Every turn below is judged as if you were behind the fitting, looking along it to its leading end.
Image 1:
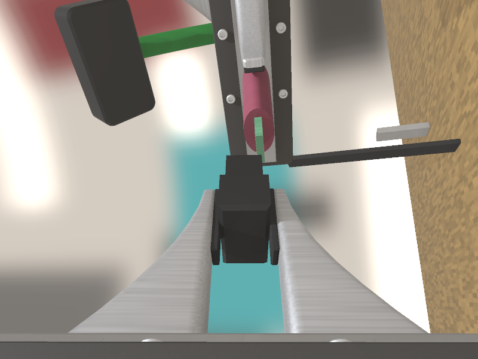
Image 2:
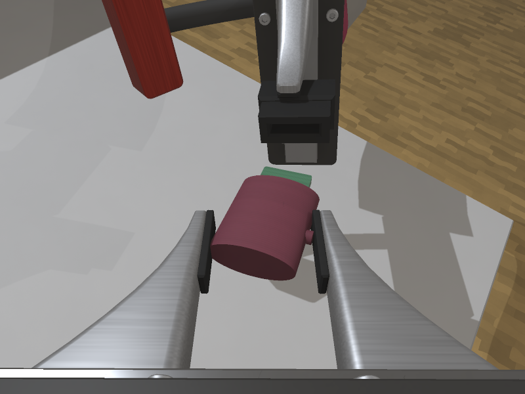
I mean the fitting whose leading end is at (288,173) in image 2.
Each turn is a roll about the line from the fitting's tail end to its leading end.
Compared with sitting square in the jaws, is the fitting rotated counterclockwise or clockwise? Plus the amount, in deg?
0°
